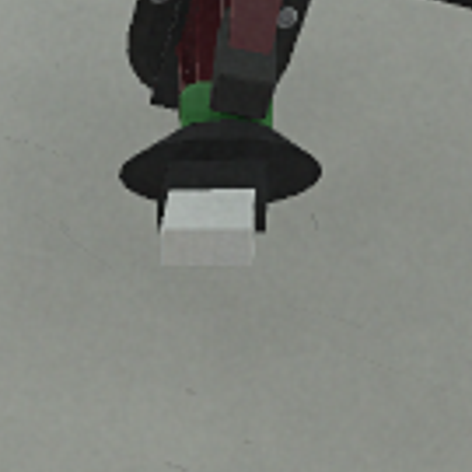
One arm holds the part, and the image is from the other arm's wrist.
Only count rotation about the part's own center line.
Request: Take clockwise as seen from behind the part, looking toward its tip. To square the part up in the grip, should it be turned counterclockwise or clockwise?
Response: counterclockwise
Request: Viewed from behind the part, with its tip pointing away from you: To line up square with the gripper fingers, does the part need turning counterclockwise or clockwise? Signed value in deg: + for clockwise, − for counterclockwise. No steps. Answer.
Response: -17
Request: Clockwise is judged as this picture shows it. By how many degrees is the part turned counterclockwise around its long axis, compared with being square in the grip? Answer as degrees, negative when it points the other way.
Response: +17
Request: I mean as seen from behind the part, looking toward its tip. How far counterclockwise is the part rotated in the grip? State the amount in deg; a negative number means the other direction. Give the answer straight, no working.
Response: -17
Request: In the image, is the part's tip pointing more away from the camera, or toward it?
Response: toward
